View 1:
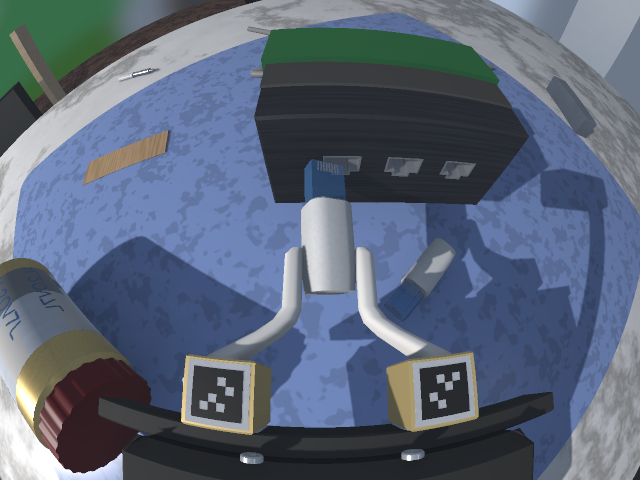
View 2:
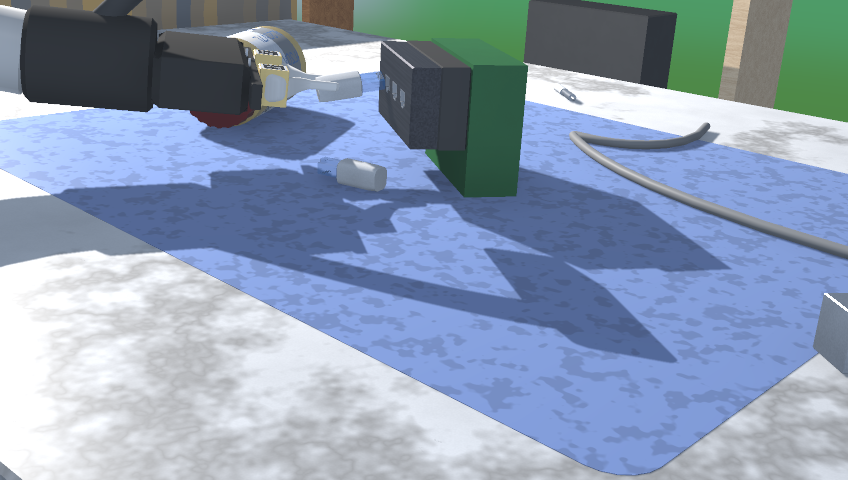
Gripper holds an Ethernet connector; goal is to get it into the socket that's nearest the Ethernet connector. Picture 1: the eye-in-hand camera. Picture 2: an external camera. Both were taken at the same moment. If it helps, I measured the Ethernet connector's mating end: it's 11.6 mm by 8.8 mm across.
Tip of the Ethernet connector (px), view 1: (323, 166)
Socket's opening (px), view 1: (341, 163)
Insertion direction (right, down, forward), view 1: [-0.01, -0.90, 0.43]
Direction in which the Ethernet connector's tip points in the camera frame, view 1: [-0.04, -0.96, 0.28]
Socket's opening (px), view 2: (387, 82)
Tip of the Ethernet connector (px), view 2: (383, 79)
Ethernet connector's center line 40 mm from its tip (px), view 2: (321, 89)
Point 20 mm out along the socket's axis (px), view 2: (356, 82)
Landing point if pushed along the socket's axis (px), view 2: (385, 79)
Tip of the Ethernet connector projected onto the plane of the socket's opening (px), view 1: (323, 163)
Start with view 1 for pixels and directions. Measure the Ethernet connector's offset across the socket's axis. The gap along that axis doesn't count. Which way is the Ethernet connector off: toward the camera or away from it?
Toward the camera, 0.9 mm.
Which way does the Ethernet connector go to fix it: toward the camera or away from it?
Away from the camera, 0.9 mm.
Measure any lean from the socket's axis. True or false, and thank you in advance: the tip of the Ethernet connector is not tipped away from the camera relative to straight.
True
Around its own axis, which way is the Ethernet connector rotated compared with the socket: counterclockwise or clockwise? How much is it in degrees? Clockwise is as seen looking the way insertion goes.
Clockwise, 23.2°
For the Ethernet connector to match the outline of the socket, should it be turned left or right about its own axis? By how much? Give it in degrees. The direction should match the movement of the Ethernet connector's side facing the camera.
Left, 23.2°
